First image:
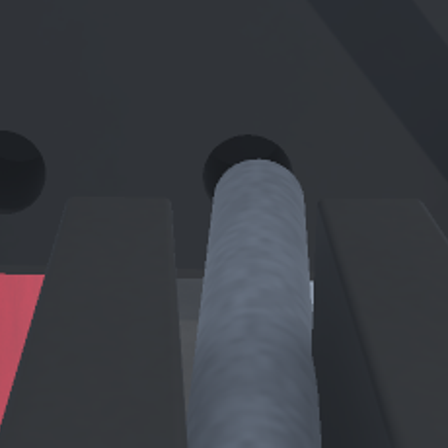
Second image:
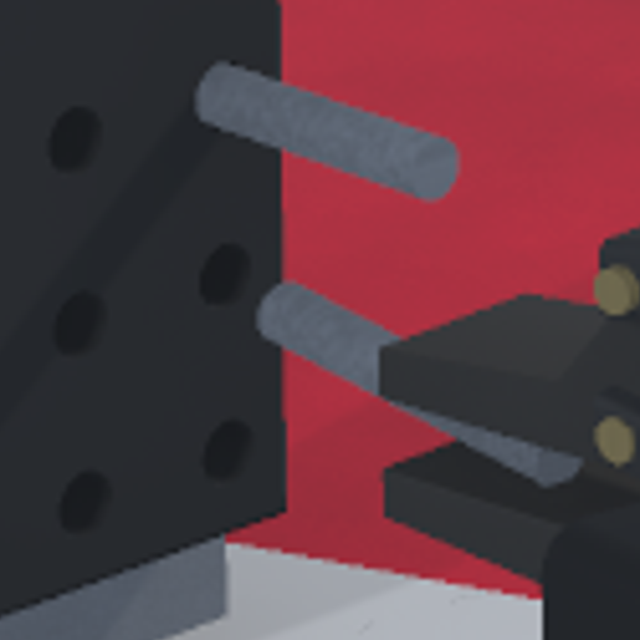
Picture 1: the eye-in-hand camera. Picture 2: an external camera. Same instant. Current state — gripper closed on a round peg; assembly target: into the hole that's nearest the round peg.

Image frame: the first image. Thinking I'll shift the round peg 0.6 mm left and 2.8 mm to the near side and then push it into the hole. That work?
Not yet. That move goes the wrong way. Swing the round peg's rear end 3.2° right and 4.0° to the far side, pivoting on its tip. Shift the round peg 0.6 mm left and 2.8 mm to the far side. Then slide it straight in.
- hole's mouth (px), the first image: (247, 177)
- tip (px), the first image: (258, 202)
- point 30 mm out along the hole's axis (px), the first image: (272, 370)
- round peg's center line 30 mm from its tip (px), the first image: (253, 405)
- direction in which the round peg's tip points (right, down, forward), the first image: [0.12, -0.14, 0.98]
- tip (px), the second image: (282, 311)
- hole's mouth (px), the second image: (225, 276)
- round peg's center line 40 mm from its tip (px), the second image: (539, 445)
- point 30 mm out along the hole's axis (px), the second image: (425, 351)
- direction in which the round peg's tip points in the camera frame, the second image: [-0.64, -0.38, 0.67]
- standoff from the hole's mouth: 11.9 mm
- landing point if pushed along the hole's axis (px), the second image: (204, 281)
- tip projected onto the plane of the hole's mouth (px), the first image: (250, 143)
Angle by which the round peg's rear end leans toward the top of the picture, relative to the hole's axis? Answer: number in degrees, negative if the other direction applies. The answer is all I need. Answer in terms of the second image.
-5.0
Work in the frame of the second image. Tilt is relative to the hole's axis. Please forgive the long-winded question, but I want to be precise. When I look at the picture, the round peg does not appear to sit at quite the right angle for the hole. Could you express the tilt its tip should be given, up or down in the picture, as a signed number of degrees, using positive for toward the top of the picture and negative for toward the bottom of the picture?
-5.0°
